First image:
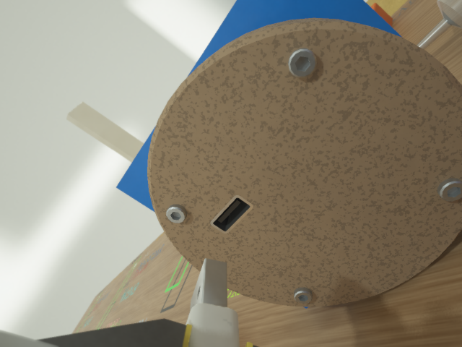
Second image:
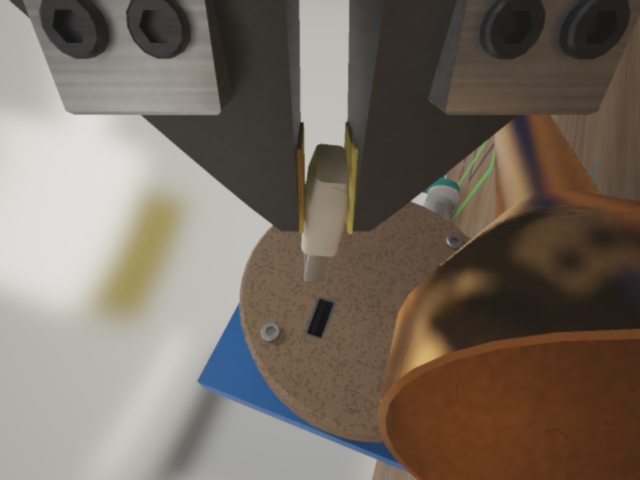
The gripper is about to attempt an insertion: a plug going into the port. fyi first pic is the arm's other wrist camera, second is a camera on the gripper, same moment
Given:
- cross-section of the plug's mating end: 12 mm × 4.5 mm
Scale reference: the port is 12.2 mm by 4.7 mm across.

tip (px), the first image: [208, 281]
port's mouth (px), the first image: [231, 215]
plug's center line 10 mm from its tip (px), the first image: [205, 324]
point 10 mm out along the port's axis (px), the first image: [226, 238]
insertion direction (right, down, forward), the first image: [0.12, -0.48, 0.87]
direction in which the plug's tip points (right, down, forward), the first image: [-0.02, -0.44, 0.90]
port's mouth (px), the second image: [320, 317]
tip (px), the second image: [312, 262]
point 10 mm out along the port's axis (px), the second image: [321, 303]
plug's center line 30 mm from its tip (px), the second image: [331, 166]
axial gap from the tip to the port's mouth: 27.7 mm
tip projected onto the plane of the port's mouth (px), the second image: [313, 308]
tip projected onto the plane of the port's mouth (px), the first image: [226, 204]
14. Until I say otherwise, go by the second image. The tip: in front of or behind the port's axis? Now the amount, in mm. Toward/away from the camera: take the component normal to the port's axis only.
behind, 3.1 mm
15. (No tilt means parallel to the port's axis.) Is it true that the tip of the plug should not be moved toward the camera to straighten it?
Yes
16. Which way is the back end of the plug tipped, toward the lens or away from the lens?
Away from the lens
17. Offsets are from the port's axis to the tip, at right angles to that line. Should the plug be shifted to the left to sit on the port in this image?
No
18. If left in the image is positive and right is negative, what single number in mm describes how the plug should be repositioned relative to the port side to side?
-2.3 mm
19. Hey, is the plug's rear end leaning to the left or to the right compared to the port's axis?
right
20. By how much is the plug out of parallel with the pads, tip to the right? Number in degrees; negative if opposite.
-7
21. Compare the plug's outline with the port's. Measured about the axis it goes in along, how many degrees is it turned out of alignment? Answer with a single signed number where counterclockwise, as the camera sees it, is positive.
+20 degrees
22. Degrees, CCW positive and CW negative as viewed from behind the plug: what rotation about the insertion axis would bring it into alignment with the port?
-20°
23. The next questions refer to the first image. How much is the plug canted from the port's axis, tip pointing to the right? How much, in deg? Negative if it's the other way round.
-7
